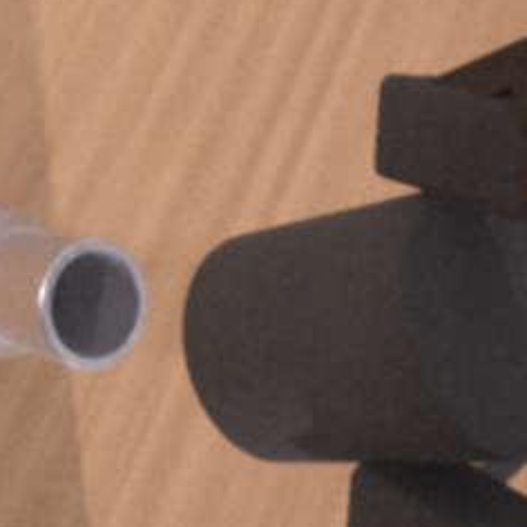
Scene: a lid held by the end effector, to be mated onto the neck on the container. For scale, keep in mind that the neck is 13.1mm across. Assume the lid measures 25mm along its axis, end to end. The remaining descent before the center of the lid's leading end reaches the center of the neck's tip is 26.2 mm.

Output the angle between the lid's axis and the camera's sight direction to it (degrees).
40°

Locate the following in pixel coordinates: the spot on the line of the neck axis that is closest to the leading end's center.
[252, 344]

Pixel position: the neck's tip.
[95, 304]

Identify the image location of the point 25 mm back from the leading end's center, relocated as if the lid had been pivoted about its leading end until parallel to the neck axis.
[497, 401]

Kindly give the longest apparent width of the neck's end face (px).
132 px

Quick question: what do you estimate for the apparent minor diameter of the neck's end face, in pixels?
108 px

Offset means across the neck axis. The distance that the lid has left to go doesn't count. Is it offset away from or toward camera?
Away

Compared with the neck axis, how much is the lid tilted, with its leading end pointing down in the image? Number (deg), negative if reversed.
13

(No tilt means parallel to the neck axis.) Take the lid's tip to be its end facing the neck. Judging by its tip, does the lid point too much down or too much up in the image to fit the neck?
down

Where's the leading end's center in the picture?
[268, 344]

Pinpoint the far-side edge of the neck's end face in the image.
[147, 317]

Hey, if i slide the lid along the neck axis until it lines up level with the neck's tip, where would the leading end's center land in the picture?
[109, 304]
